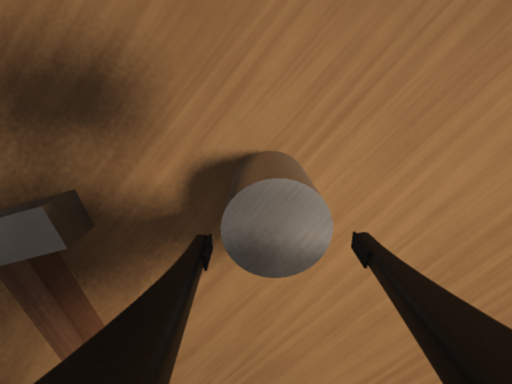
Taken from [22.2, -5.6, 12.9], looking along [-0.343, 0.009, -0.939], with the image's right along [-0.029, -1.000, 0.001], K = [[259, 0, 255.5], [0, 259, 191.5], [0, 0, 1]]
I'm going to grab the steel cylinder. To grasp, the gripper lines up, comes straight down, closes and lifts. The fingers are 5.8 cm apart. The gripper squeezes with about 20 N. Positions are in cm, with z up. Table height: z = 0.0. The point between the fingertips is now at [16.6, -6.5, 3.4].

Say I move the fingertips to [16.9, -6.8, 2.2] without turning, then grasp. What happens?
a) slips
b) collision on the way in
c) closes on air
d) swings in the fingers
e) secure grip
e

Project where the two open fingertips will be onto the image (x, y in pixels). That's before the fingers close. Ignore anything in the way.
[221, 221] and [349, 219]

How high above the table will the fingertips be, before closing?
2.2 cm
